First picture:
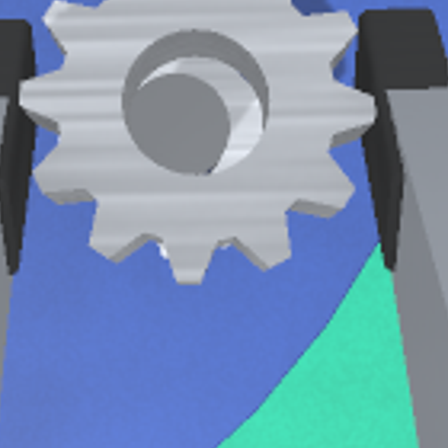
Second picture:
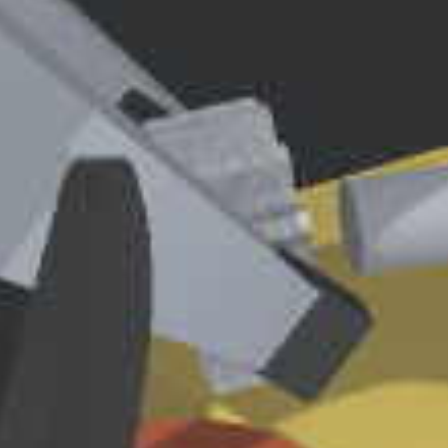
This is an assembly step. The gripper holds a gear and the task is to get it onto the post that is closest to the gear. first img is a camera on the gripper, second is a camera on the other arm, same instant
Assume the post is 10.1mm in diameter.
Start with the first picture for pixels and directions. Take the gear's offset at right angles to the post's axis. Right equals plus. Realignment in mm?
-1.7 mm
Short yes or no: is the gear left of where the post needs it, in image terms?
No
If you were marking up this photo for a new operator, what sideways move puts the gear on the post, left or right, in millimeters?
Left, 1.7 mm
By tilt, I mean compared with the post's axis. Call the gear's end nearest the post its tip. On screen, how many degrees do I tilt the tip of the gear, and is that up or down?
6°, up
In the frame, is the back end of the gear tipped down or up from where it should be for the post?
up
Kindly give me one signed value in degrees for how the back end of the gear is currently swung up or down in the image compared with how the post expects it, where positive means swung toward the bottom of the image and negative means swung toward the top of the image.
-6°
